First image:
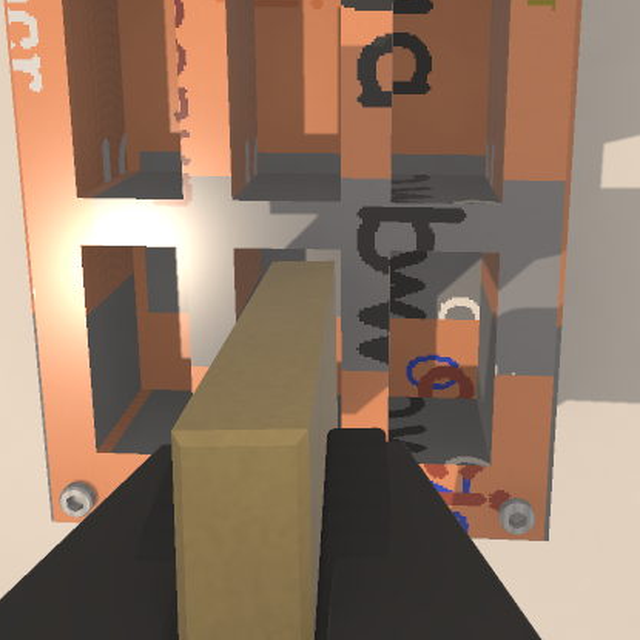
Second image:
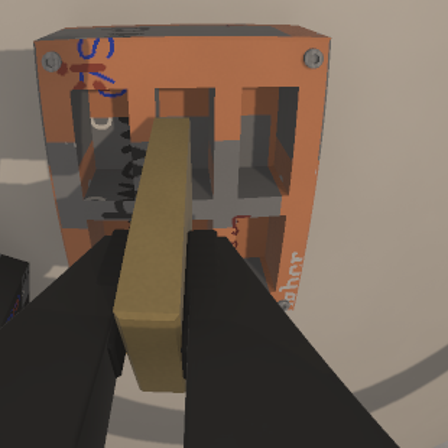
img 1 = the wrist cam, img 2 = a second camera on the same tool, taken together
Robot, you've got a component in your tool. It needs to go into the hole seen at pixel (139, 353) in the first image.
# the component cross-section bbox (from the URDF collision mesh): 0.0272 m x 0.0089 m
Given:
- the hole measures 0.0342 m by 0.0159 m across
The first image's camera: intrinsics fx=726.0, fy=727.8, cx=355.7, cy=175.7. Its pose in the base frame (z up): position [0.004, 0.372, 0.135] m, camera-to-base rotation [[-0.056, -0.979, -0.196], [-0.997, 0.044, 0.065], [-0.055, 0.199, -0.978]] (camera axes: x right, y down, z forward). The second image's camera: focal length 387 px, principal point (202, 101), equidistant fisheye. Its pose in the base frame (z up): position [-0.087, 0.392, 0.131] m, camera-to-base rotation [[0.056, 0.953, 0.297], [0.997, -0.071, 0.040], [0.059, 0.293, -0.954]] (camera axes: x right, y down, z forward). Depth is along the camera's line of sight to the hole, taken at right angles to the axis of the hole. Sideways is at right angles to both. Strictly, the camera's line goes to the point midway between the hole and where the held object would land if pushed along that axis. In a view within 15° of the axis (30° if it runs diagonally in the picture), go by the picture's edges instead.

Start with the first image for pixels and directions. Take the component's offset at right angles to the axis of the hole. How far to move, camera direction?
14.6 mm away from the camera.
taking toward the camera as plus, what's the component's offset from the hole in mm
+14.6 mm
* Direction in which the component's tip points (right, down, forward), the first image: [0.00, -0.07, 1.00]
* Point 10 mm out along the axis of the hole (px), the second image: (275, 160)
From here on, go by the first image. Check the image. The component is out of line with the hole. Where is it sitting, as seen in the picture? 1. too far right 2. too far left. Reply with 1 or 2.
1
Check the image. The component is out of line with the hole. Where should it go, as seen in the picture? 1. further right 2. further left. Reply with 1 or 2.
2
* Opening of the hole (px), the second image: (267, 145)
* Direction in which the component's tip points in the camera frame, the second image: [0.00, -0.41, 0.91]
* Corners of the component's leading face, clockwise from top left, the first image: (278, 265), (329, 264), (333, 437), (282, 438)
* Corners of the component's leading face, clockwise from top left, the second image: (157, 119), (186, 118), (189, 198), (164, 198)
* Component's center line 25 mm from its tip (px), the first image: (290, 423)
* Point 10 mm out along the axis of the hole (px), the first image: (114, 384)
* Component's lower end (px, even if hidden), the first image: (306, 352)
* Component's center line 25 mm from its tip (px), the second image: (168, 223)
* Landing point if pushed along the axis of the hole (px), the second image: (174, 155)
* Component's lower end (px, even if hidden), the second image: (174, 161)
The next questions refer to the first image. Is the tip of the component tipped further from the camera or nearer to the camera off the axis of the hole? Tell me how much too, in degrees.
8° further
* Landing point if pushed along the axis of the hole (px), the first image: (308, 342)
